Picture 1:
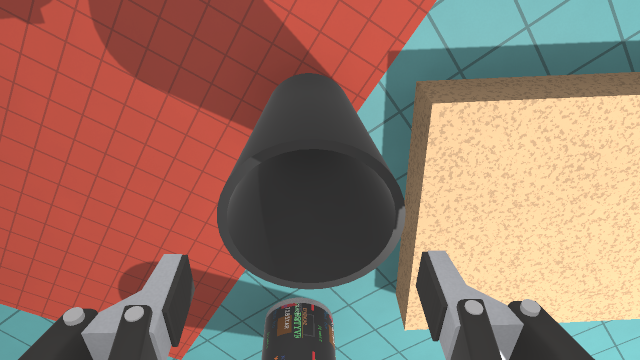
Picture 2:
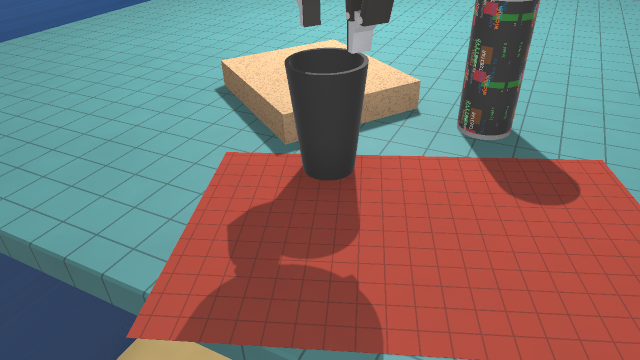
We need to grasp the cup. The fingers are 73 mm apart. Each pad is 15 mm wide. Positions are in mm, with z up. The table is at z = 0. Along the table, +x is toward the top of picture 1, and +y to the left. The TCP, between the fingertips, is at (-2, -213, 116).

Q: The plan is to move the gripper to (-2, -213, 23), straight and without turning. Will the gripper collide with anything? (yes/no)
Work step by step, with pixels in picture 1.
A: Path of the gripper's tip: (306, 270) to (305, 140)
Height above the table: 116 mm to 23 mm
After 75 mm, a finger hits the cup at (404, 225).
Answer: yes
